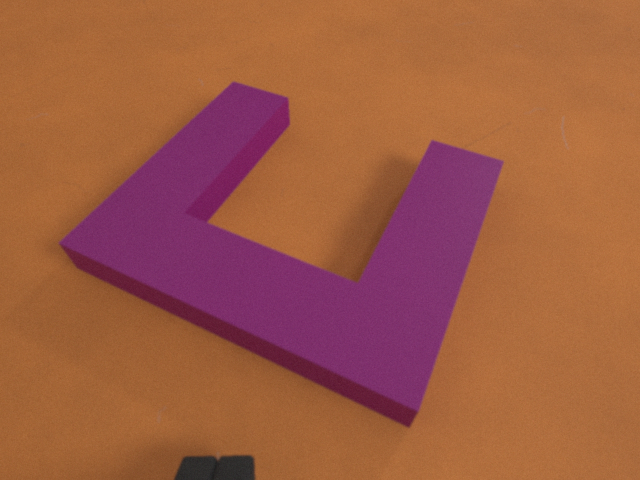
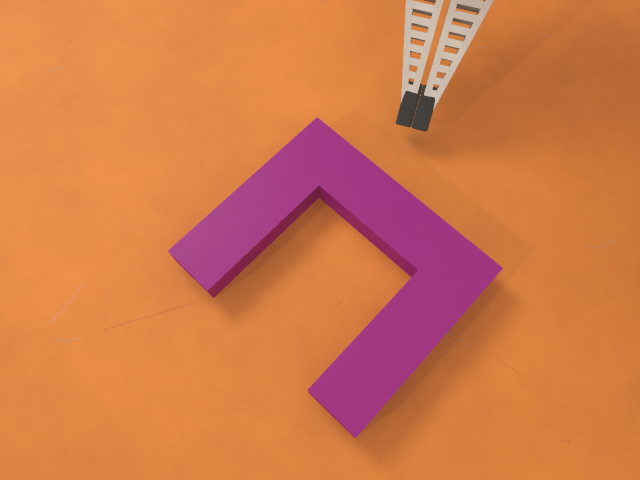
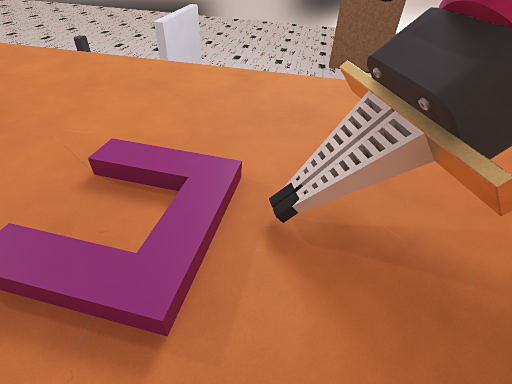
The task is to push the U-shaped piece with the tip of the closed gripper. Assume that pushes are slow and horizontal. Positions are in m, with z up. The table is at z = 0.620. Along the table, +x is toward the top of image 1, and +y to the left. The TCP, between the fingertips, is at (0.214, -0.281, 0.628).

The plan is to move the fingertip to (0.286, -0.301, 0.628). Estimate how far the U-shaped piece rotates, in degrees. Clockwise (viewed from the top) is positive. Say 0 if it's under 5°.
-22

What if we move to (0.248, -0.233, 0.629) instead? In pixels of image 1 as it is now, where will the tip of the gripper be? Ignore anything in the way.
(47, 321)

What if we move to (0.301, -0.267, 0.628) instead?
(213, 177)
